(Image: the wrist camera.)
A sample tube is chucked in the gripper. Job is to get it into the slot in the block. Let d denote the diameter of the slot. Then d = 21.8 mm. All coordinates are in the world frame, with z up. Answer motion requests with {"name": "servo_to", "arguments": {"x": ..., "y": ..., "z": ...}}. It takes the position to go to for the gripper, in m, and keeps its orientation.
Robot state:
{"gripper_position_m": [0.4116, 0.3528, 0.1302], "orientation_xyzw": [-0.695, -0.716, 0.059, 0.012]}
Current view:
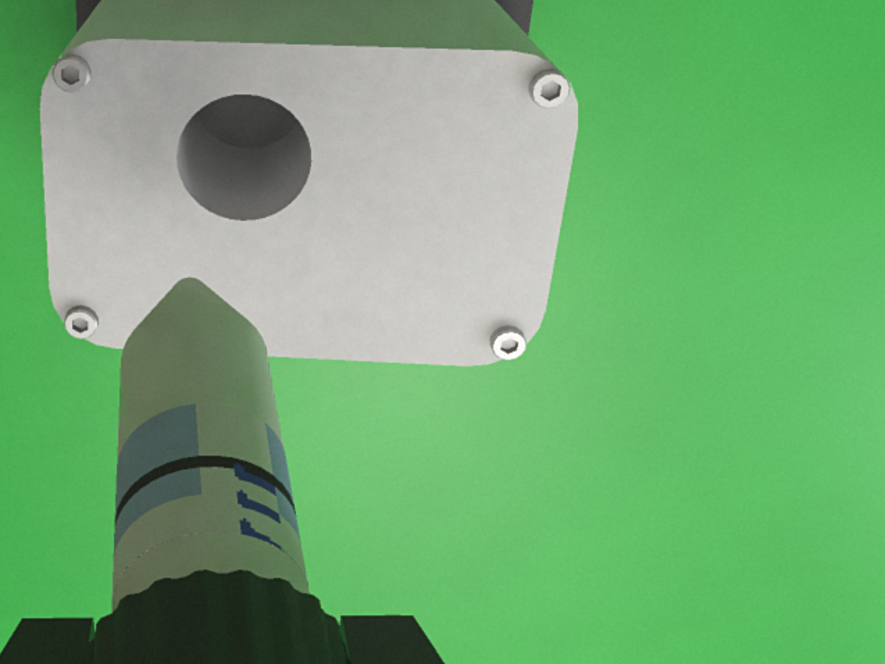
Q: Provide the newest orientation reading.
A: [-0.695, -0.716, 0.059, 0.012]

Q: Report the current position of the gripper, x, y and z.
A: [0.4116, 0.3528, 0.1302]
